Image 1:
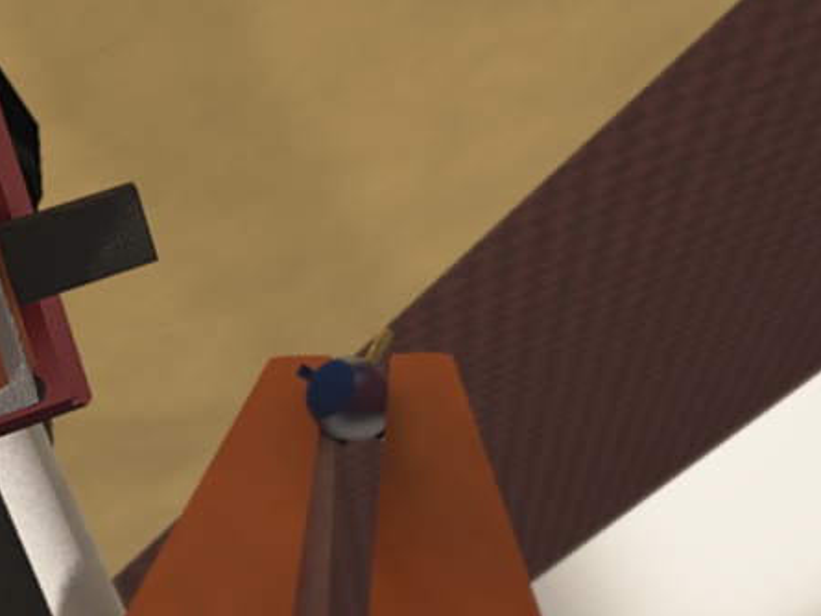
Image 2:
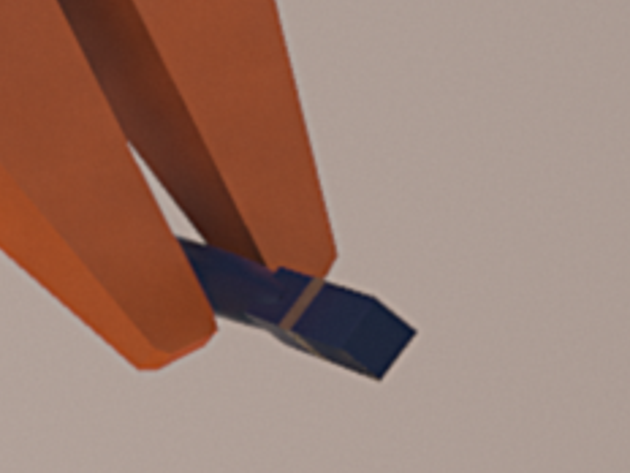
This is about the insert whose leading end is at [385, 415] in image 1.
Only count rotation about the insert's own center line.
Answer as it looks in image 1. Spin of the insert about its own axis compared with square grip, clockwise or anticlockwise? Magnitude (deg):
Clockwise, 30 degrees
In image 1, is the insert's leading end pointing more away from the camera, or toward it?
Away
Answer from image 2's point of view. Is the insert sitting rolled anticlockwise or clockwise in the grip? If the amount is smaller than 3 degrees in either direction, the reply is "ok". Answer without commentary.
Anticlockwise
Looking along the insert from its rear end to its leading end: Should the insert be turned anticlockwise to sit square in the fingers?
Yes
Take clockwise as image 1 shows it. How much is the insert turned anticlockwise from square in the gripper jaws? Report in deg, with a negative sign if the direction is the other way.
-30
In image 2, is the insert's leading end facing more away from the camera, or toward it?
Toward
